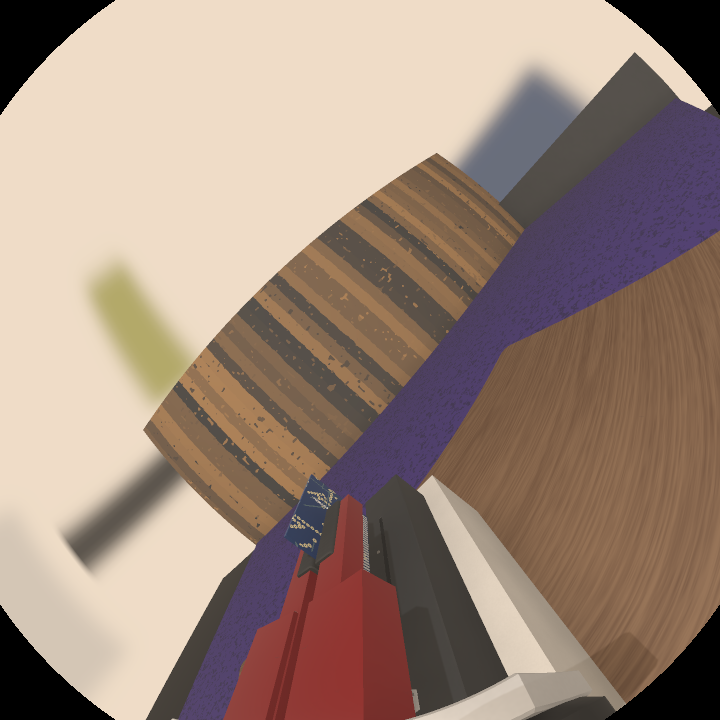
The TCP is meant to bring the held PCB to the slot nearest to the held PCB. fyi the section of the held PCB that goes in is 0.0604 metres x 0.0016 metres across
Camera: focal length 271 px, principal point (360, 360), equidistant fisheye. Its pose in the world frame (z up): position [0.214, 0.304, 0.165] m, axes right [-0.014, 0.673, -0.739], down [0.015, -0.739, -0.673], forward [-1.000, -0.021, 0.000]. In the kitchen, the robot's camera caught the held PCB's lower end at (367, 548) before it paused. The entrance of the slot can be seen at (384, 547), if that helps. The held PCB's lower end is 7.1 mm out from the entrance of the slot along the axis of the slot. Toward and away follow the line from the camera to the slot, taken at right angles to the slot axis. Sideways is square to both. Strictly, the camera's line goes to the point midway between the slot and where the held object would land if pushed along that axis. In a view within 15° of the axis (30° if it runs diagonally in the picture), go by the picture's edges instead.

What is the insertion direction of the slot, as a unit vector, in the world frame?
[0.00, 0.00, -1.00]

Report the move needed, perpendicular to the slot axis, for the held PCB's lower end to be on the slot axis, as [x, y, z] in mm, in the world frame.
[-1.4, 4.8, 0.0]

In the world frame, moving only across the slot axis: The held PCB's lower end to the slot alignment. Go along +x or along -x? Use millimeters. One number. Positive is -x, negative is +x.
1.4
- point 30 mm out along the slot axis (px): (339, 517)

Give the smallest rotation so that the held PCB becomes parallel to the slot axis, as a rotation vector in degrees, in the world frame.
[0, 0, 0]
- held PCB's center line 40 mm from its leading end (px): (305, 504)
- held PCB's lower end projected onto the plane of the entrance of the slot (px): (378, 554)
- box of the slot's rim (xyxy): [379, 516, 391, 590]
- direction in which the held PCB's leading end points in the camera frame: [0.74, 0.67, 0.00]
